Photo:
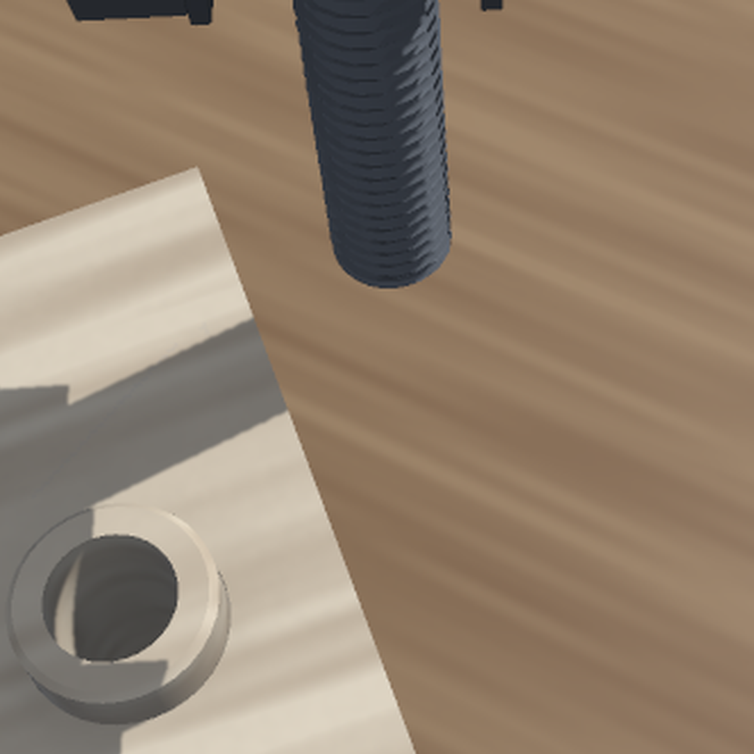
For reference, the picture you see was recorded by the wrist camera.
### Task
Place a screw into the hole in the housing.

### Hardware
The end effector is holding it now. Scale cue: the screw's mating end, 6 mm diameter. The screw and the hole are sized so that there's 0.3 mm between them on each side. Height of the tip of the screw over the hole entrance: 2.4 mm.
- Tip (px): (391, 240)
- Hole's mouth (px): (109, 597)
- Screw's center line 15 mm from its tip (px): (369, 33)
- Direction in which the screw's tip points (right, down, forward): [0.10, 0.43, 0.90]
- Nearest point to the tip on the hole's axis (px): (97, 576)
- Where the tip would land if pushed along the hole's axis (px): (396, 267)
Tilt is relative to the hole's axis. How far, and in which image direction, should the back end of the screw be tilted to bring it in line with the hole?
2° to the left
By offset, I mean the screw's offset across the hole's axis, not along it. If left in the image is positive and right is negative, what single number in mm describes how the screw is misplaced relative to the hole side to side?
-18.1 mm
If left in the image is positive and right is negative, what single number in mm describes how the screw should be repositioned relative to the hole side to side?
+18.1 mm
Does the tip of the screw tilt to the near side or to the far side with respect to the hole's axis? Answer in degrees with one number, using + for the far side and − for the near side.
1
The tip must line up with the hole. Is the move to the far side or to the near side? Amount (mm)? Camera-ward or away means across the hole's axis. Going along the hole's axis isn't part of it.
Near side, 12.3 mm
